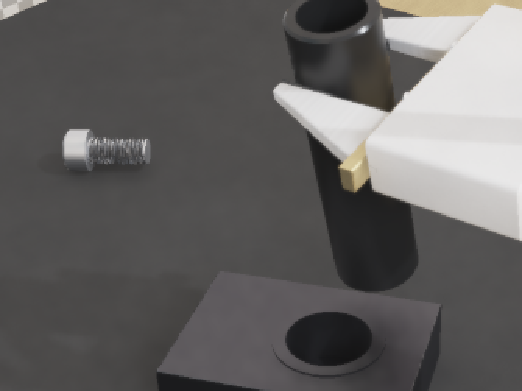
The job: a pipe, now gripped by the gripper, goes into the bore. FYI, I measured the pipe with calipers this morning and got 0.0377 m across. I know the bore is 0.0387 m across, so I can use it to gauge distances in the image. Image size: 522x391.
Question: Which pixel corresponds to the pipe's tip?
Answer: [377, 261]
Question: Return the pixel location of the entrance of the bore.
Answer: [328, 338]
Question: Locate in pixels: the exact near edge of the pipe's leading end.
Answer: [379, 291]
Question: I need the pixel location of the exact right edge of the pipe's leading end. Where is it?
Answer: [418, 257]
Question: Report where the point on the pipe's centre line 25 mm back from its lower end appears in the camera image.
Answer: [369, 221]
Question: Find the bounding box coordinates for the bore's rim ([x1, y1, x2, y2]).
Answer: [285, 311, 372, 366]
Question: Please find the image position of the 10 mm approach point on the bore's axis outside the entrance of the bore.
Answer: [328, 320]
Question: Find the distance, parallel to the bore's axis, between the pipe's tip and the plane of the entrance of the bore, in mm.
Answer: 21.4 mm
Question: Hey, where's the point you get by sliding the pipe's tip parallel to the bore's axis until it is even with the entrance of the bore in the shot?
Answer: [377, 299]
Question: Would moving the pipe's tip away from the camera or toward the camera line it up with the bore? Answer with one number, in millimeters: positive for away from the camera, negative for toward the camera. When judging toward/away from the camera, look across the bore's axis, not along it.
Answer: -27.6
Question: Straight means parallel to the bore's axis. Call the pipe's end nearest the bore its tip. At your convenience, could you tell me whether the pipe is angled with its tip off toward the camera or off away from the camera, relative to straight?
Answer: Away
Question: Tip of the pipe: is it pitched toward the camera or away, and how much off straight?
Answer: Away, 10°
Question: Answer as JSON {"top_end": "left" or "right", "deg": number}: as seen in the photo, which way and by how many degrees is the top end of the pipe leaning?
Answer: {"top_end": "left", "deg": 7}
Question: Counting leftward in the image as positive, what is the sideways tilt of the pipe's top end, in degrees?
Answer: 7°
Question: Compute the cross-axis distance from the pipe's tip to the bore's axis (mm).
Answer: 35.4
